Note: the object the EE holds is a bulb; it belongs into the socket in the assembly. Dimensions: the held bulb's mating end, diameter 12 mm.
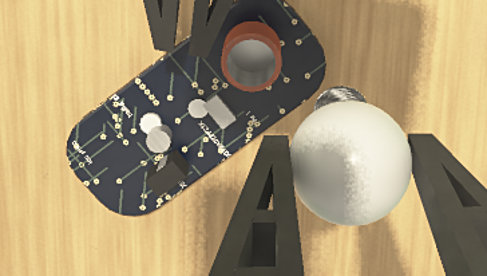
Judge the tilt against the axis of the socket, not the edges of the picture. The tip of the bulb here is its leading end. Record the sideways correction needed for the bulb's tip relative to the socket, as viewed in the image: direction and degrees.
Left, 2°
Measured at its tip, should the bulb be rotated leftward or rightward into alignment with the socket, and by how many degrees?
Leftward, 2°
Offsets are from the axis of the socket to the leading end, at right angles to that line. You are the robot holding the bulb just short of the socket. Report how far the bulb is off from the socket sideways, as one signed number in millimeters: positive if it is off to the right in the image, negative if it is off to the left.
+19.6 mm
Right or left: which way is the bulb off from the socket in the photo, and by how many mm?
Right, 19.6 mm
